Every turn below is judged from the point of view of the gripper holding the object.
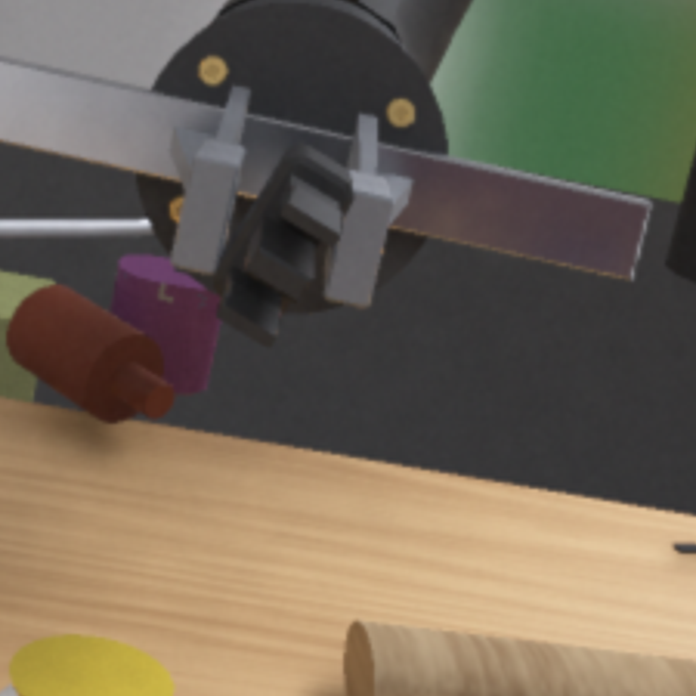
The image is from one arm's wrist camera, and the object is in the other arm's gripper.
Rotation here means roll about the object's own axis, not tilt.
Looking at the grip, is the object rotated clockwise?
No
